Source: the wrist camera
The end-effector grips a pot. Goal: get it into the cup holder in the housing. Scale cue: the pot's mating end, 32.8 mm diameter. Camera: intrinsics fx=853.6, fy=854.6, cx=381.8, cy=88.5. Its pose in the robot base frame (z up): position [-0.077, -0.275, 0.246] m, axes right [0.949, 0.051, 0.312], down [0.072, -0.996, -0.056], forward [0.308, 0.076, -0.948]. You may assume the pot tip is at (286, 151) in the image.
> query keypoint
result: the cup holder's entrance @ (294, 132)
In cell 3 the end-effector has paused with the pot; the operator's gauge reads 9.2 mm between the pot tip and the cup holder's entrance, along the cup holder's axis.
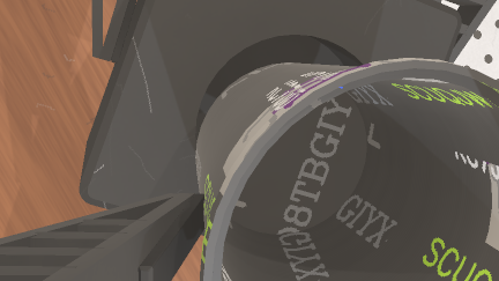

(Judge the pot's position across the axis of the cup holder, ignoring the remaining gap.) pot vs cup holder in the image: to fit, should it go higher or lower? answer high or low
high
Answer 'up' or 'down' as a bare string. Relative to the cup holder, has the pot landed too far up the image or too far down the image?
down
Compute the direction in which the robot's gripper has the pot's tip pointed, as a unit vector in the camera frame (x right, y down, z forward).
[-0.38, -0.18, 0.91]
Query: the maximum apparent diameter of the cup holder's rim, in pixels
196 px
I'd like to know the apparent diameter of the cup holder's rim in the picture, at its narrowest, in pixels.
187 px
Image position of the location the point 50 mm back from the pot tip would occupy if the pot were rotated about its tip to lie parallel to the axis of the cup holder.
(361, 225)
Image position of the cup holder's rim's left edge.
(195, 137)
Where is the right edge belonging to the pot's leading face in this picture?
(369, 144)
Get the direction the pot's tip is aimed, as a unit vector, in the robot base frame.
[-0.09, 0.23, -0.97]
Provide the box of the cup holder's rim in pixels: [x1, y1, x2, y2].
[195, 34, 387, 226]
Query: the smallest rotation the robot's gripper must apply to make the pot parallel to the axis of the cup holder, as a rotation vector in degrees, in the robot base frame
[-4, -5, -1]
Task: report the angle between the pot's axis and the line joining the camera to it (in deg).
22°
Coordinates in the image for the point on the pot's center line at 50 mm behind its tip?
(393, 248)
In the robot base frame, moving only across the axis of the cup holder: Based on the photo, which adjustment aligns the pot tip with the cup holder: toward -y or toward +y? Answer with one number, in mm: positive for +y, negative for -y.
2
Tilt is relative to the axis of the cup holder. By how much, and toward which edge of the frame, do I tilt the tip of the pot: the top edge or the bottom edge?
4° toward the bottom edge
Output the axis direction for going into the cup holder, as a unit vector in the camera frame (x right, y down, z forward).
[-0.30, -0.12, 0.95]
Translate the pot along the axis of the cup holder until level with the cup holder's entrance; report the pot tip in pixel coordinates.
(277, 142)
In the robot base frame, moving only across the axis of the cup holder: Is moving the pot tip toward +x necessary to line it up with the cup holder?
yes
